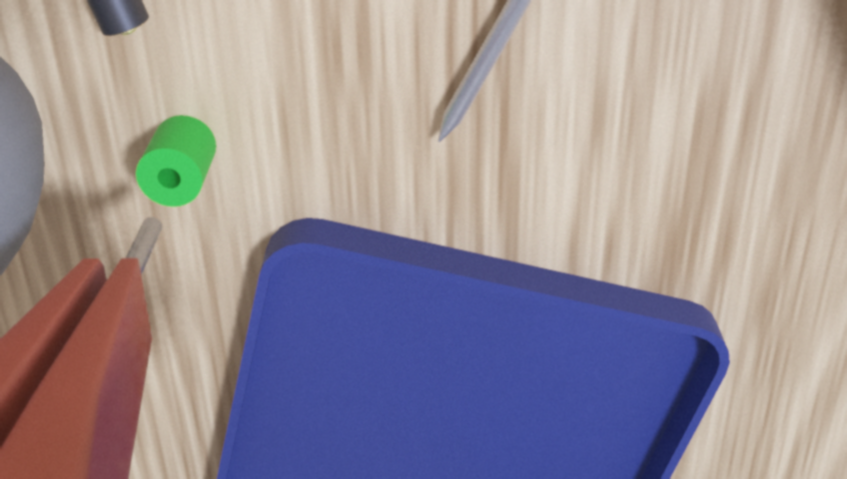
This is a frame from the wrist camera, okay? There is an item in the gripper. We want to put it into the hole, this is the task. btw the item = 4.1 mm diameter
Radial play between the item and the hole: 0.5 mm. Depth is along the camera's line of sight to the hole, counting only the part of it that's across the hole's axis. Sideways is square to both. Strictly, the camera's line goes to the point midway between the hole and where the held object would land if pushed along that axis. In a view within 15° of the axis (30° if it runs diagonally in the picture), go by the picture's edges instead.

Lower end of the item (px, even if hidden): (152, 224)
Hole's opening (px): (169, 178)
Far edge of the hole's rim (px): (165, 187)
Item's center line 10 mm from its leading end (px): (140, 250)
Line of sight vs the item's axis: 34 degrees
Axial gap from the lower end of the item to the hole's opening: 16.6 mm
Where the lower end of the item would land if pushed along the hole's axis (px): (170, 185)
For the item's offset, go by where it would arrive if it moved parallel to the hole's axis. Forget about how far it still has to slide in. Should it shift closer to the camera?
Yes
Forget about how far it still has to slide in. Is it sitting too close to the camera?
No
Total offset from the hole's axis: 1.9 mm
